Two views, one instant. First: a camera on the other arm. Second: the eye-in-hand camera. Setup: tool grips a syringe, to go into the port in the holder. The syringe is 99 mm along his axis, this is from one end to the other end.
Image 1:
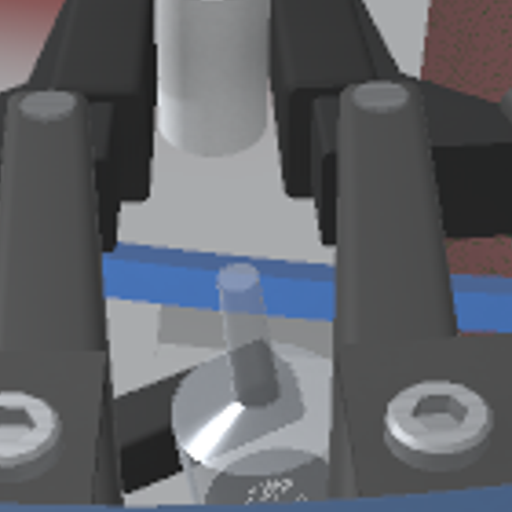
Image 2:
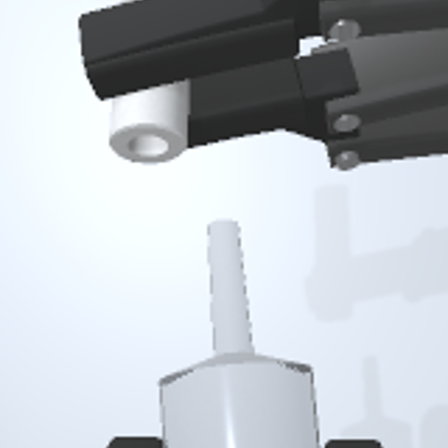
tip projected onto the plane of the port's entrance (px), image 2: [223, 148]
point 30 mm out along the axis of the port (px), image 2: [140, 327]

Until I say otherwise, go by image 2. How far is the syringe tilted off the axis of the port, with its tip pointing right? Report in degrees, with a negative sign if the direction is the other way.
-5

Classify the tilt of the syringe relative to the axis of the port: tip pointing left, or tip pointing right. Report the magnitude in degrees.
left, 5°
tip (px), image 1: [237, 277]

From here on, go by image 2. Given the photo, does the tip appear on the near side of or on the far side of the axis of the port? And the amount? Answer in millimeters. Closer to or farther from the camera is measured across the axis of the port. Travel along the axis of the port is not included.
far side, 0.4 mm

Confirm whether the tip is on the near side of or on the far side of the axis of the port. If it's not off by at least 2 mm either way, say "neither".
neither
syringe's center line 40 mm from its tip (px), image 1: [272, 482]

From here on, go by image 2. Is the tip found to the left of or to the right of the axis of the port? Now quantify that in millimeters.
right, 11.8 mm

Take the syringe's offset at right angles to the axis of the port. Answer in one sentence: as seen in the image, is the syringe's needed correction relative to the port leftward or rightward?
Its needed correction is leftward.

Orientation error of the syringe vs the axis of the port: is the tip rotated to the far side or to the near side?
near side

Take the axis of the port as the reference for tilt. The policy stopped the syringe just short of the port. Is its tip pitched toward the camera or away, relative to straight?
Its tip is pitched toward the camera.
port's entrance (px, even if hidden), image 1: [212, 124]
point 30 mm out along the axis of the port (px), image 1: [212, 299]
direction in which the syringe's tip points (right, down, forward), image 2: [-0.09, -0.99, 0.12]
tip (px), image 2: [222, 224]
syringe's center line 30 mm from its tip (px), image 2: [239, 422]
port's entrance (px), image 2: [148, 145]
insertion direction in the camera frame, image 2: [-0.02, -0.97, 0.24]
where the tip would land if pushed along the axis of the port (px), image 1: [239, 192]
